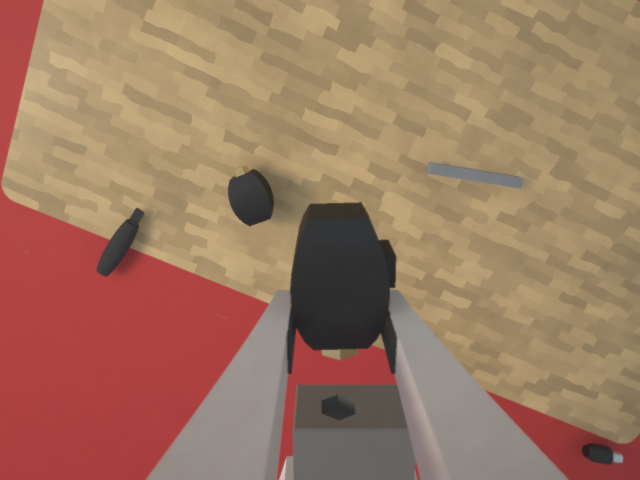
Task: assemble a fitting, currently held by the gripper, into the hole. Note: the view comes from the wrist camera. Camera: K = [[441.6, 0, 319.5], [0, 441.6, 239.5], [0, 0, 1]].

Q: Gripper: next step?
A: It's lined up and straight, so push it straight in.
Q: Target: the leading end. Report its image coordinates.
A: (339, 349)
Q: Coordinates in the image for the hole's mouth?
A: (338, 406)
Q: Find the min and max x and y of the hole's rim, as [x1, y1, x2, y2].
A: [321, 395, 356, 419]
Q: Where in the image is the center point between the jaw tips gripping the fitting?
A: (337, 303)
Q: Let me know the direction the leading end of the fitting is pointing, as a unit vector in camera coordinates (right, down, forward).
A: [0.03, 0.95, 0.31]
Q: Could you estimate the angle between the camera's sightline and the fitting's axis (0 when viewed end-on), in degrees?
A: 58°
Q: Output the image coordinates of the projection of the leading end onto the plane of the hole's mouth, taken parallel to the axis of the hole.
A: (338, 406)
